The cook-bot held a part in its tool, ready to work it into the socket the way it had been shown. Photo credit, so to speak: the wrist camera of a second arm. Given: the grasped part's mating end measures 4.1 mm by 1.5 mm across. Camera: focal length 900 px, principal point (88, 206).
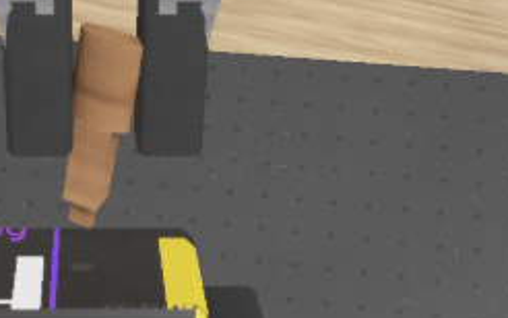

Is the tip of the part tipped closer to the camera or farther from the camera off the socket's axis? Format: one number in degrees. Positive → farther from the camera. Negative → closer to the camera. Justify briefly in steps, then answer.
If it were straight, the part would be seen about 60° from end-on
It's seen about 53° from end-on
Its back end leans 60 - 53 = 7° closer to the camera, so its tip points farther from the camera
=> 7
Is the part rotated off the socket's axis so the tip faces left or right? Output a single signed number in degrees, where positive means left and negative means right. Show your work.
Tip at (81, 222)
30 mm back along its center line: (107, 67)
If it were straight, that would be at (80, 56)
The difference has a component of 26.7 px right
At about 6.48 px/mm, that's 26.7 / 6.48 = 4.1 mm
Its back end leans asin(4.1 / 30) = 8° that way, so its tip points left
=> 8
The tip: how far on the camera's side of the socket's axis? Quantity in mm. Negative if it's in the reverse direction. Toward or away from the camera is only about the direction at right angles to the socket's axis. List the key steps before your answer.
Tip at (81, 222), socket at (84, 266)
Gap along the axis ≈ 5.5 mm
Pushed straight in, it lands at (81, 249)
Its miss has a component of 17.6 px farther from the camera
Scale that way ≈ 3.14 px/mm
Offset = 17.6 / 3.14 = 5.6 mm
=> -5.6
